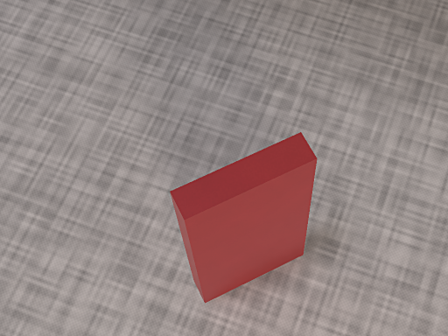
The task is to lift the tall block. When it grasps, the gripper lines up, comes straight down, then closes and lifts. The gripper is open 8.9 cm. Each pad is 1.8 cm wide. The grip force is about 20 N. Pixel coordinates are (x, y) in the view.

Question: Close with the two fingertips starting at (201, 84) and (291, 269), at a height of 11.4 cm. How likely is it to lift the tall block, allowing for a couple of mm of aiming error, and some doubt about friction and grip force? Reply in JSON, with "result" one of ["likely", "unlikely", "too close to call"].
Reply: {"result": "too close to call"}
